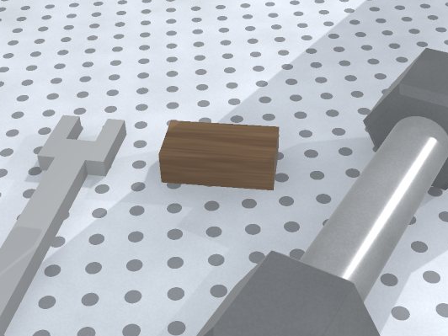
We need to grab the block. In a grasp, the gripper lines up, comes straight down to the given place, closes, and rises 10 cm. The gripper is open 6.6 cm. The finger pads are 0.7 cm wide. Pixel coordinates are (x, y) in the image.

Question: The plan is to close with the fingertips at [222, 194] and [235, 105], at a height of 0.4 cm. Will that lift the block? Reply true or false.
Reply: true
